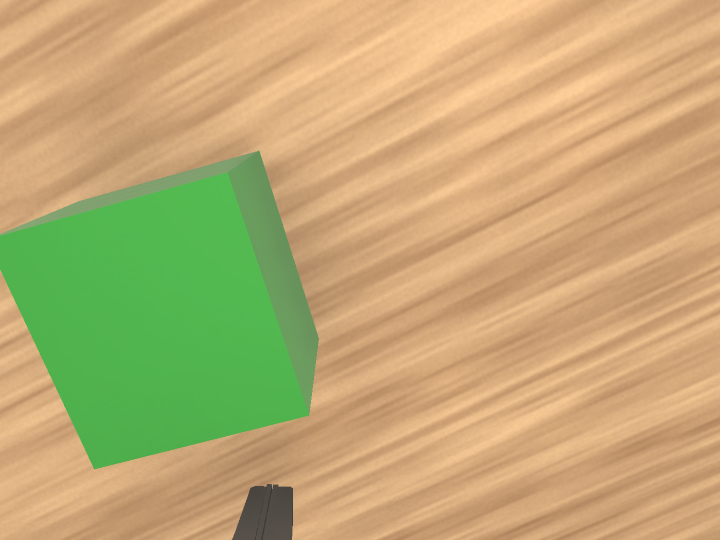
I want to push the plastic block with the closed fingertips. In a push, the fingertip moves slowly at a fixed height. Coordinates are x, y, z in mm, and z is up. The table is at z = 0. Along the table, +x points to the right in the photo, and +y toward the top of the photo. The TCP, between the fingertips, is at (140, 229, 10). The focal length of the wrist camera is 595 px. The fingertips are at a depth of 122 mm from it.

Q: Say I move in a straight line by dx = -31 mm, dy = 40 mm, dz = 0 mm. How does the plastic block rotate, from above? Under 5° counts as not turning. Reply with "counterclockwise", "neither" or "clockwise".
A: clockwise

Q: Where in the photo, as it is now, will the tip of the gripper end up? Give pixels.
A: (97, 315)

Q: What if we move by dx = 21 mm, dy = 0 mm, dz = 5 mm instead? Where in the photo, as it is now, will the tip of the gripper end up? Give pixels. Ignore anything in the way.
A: (376, 511)
